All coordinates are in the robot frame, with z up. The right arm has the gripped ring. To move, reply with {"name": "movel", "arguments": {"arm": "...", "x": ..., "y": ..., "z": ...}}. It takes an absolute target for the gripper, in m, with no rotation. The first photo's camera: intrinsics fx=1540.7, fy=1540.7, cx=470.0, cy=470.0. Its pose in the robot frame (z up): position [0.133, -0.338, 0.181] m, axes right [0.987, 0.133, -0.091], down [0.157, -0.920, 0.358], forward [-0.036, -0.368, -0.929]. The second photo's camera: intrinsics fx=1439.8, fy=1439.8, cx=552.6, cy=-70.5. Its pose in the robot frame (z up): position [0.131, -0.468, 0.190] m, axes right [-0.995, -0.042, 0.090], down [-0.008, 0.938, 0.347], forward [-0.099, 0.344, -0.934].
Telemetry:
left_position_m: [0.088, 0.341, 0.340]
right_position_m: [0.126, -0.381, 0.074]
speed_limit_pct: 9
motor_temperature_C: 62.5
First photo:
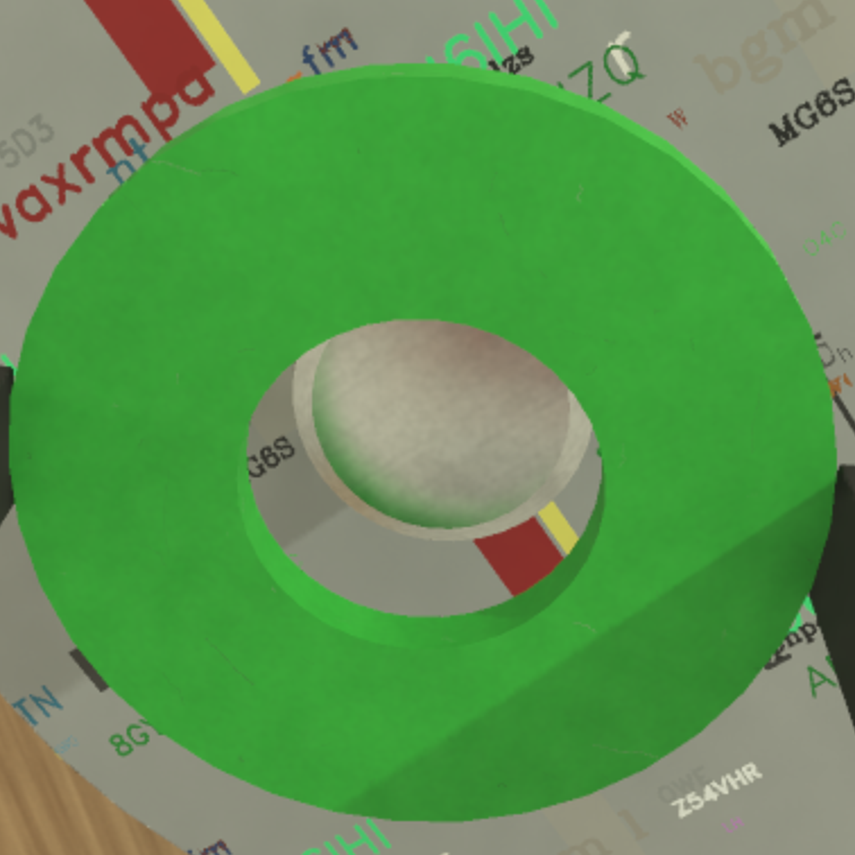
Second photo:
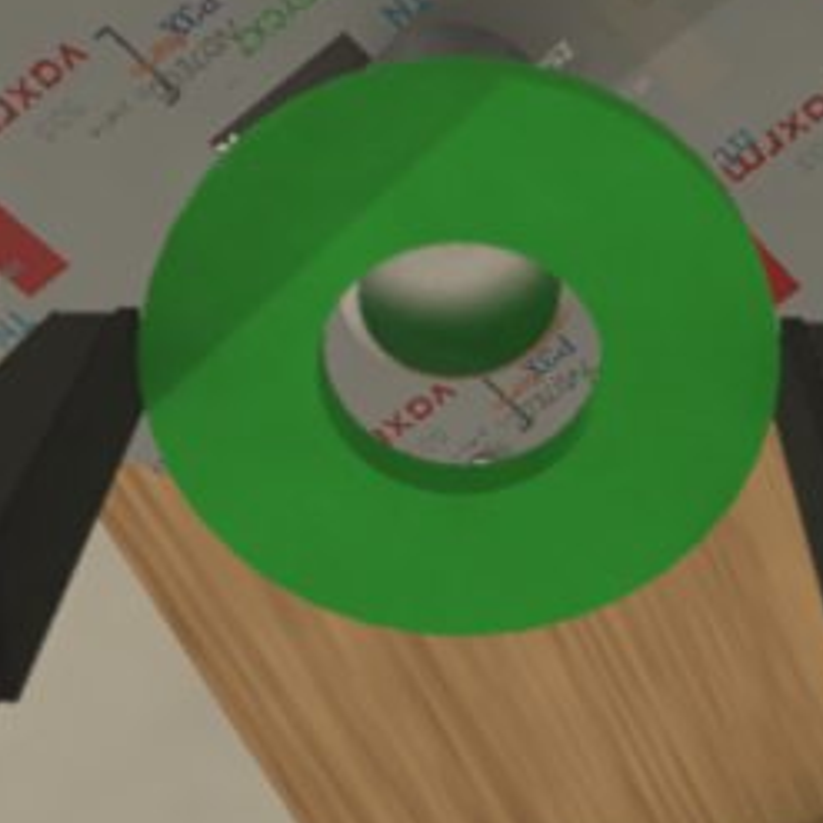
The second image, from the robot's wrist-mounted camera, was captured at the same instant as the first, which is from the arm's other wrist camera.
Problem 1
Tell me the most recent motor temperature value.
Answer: 62.5 C

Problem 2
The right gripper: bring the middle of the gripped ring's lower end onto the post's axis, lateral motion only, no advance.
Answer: {"name": "movel", "arguments": {"arm": "right", "x": 0.126, "y": -0.380, "z": 0.074}}
